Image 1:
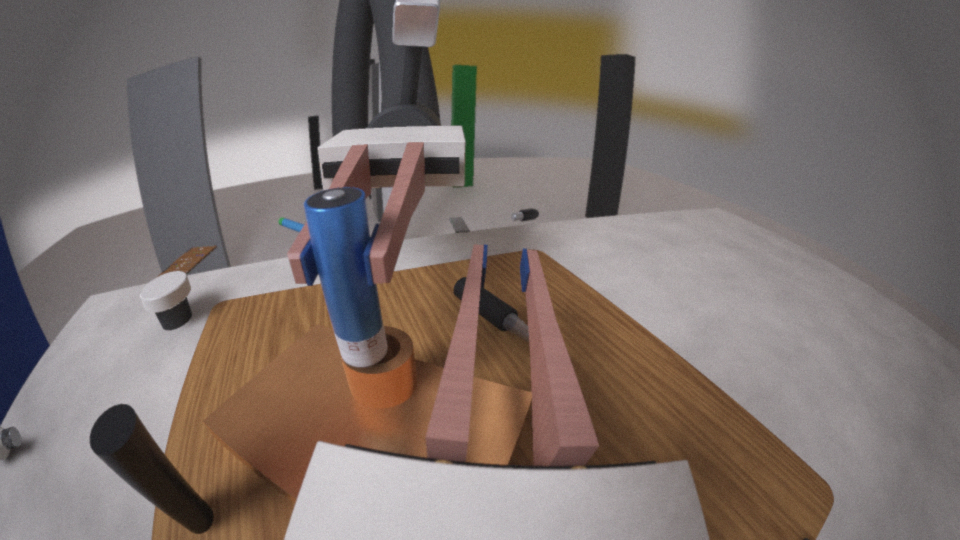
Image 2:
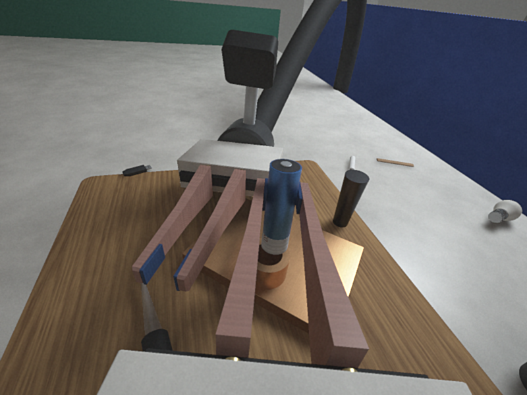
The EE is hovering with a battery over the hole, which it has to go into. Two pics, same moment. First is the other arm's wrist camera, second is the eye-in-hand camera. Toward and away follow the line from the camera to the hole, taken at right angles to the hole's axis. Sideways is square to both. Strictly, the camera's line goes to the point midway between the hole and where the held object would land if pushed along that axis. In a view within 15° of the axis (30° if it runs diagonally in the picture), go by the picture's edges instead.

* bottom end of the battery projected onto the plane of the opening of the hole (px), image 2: (273, 248)
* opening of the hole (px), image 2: (268, 253)
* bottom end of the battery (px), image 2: (274, 245)
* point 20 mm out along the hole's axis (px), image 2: (270, 236)
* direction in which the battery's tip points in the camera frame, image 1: [-0.04, 0.84, 0.54]
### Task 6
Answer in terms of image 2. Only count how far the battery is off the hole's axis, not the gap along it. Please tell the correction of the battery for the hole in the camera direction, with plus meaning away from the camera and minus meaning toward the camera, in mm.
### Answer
-6 mm
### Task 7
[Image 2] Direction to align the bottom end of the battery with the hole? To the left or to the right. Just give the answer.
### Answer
left
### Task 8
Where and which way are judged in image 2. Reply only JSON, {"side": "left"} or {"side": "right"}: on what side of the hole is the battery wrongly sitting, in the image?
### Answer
{"side": "right"}
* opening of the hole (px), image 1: (376, 348)
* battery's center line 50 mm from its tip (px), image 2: (282, 191)
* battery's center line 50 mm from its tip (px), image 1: (342, 249)
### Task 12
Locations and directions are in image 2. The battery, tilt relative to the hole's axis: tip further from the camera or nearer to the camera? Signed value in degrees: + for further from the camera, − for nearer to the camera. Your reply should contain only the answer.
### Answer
-5
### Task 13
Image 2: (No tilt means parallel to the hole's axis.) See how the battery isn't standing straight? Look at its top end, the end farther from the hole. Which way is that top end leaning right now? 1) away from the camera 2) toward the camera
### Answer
1
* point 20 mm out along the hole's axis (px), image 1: (370, 312)
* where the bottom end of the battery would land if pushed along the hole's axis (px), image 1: (365, 356)
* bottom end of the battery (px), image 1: (364, 349)
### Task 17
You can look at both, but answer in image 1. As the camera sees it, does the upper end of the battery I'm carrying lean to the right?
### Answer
No
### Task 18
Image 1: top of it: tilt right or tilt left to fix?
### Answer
right
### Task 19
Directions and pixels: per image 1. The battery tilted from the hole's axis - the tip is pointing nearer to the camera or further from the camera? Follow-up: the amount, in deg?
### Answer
further, 5 deg
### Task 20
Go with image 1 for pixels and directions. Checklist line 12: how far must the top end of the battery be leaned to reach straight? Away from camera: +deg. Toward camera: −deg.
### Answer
5°
